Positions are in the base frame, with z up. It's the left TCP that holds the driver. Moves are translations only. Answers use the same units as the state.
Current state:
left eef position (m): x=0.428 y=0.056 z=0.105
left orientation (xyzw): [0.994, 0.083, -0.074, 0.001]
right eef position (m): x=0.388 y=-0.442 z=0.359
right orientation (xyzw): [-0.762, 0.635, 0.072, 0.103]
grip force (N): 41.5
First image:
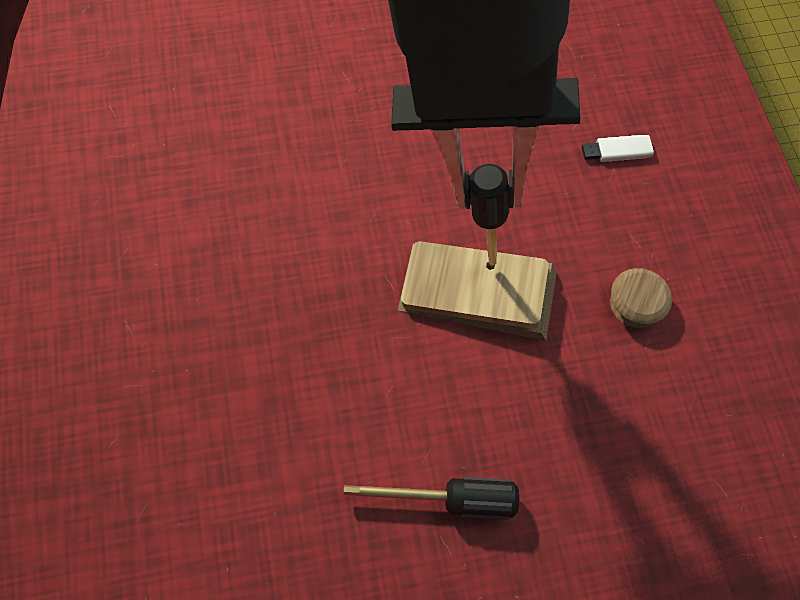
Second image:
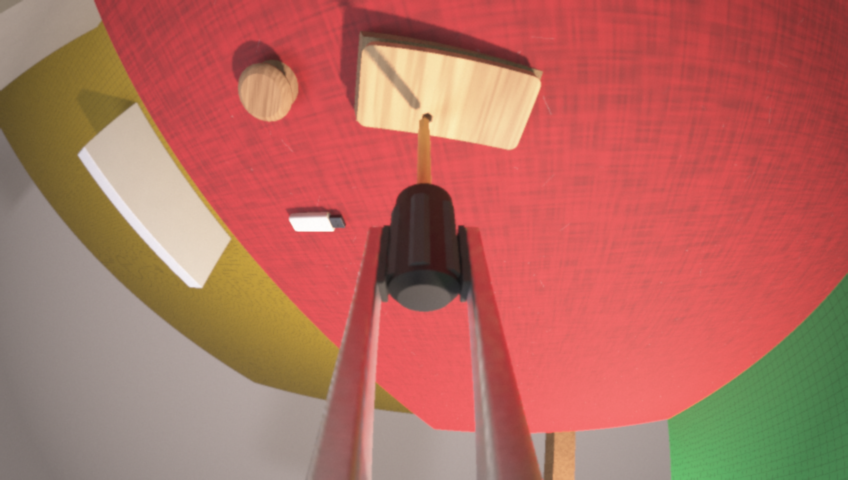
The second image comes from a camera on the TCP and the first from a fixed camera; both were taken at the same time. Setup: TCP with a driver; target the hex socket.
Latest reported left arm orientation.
[0.994, 0.083, -0.074, 0.001]

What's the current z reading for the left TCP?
0.105 m
